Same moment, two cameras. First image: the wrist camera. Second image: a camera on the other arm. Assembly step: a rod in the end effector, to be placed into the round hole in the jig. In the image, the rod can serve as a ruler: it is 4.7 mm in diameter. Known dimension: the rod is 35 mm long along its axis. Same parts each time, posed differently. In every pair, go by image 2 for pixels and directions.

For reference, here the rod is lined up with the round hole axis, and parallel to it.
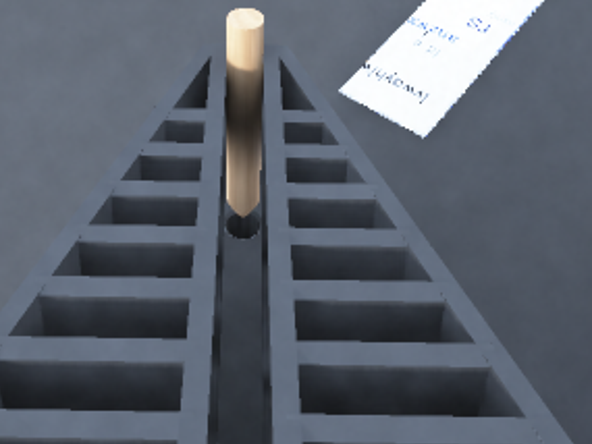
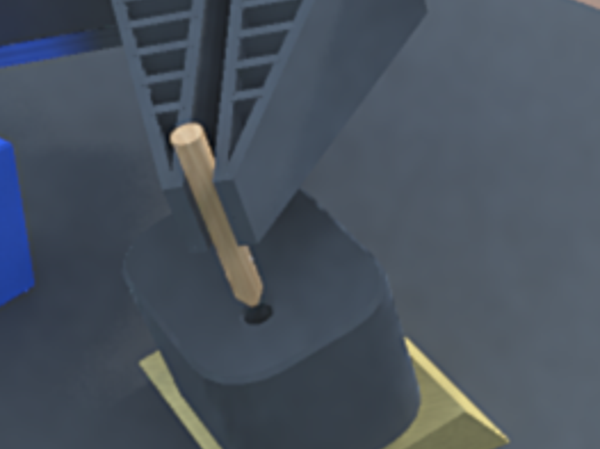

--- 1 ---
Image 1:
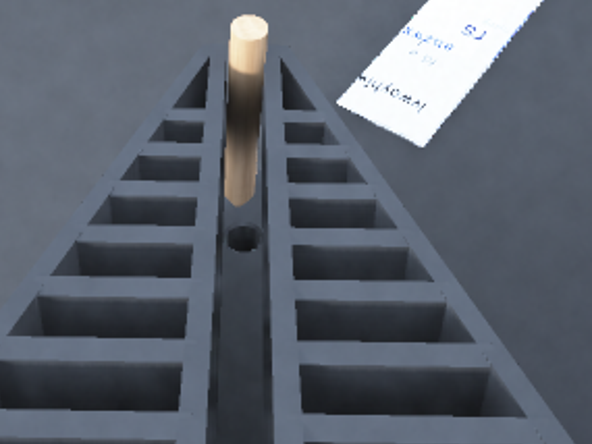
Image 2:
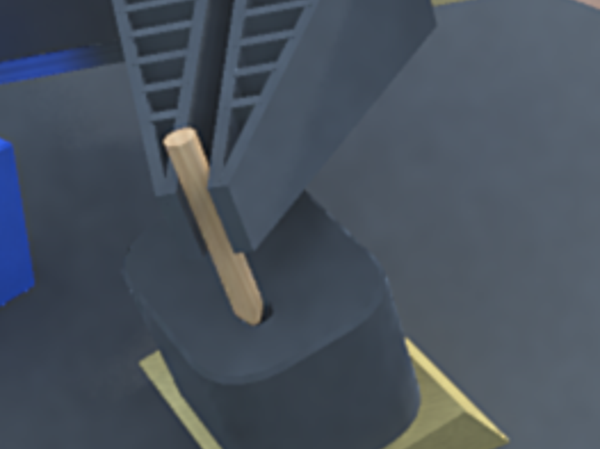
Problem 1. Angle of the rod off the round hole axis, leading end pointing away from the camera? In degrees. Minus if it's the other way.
-8.2
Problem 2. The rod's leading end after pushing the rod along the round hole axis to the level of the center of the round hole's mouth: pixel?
(258, 331)
